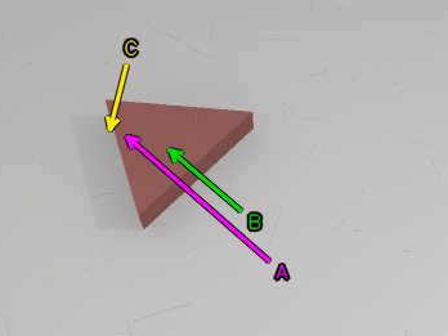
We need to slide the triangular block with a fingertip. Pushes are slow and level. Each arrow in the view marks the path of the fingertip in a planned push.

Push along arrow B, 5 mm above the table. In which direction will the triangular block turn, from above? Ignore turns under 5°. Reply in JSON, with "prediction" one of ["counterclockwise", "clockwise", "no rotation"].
{"prediction": "no rotation"}
